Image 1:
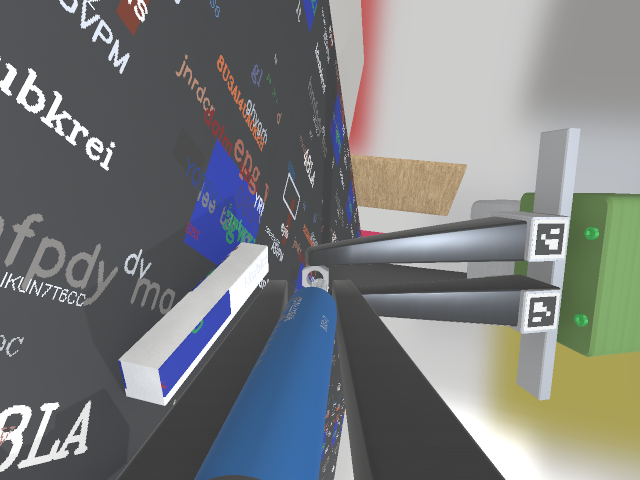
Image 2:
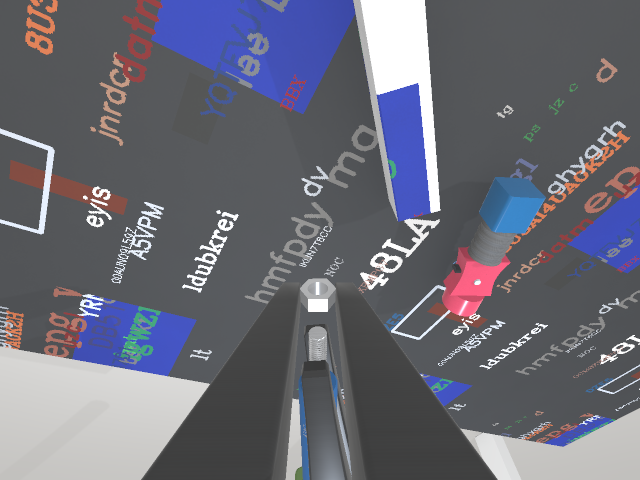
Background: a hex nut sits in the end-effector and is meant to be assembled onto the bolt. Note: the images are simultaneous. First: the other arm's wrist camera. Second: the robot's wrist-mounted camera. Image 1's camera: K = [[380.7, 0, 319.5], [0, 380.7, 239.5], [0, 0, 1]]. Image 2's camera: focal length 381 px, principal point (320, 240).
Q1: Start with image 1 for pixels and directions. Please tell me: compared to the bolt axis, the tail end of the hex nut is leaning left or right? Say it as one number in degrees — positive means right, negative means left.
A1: 0
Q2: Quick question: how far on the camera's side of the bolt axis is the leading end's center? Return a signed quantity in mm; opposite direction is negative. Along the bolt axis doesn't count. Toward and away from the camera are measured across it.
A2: -0.9
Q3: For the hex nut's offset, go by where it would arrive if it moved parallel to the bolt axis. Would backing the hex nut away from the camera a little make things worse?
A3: Yes
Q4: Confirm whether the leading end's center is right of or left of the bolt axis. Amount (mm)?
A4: left, 2.5 mm
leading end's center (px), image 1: (315, 278)
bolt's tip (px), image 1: (319, 286)
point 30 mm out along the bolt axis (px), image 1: (325, 266)
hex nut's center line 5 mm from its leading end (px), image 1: (316, 275)
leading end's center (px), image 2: (317, 301)
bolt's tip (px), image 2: (317, 332)
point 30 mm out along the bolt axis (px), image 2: (317, 253)
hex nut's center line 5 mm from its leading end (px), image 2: (317, 288)
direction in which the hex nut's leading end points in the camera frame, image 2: [0.00, 0.85, 0.53]
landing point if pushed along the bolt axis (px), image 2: (318, 326)
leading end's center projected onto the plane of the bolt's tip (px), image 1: (312, 286)
